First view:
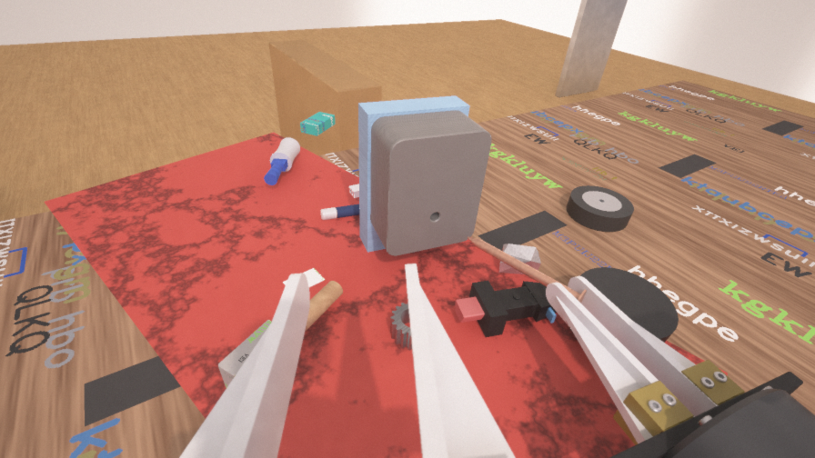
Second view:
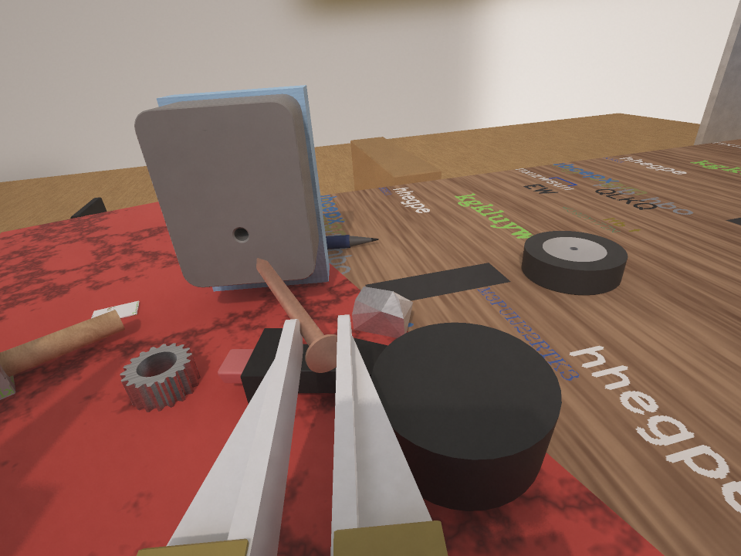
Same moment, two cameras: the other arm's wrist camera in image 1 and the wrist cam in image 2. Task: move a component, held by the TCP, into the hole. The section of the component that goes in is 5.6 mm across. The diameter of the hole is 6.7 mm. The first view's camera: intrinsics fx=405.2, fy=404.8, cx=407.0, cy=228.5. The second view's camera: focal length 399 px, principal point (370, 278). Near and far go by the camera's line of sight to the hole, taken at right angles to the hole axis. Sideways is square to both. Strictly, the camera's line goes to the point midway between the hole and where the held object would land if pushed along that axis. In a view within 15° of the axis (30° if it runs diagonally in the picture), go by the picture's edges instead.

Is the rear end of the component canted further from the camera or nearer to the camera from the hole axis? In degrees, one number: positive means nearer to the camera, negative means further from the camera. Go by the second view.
15

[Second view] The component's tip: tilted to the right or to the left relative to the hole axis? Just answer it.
left

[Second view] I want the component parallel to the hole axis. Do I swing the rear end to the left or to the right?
left

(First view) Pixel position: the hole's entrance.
(435, 217)

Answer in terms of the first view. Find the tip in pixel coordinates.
(467, 237)

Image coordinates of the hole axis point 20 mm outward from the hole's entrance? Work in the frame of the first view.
(448, 234)

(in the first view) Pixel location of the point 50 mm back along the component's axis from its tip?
(538, 276)

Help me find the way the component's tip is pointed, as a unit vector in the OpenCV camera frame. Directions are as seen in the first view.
[-0.74, -0.44, 0.51]

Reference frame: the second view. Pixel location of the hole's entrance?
(241, 235)

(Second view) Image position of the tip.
(257, 258)

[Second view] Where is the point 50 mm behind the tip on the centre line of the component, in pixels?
(296, 313)

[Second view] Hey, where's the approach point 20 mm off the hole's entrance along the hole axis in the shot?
(230, 252)

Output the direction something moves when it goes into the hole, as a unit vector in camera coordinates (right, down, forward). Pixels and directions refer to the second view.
[-0.06, -0.48, 0.87]

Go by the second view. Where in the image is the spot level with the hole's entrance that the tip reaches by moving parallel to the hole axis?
(266, 237)

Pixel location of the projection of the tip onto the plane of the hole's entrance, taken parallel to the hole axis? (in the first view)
(451, 217)

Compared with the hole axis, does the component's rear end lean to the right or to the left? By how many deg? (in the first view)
right, 20°

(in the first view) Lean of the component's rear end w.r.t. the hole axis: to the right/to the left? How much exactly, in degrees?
right, 20°
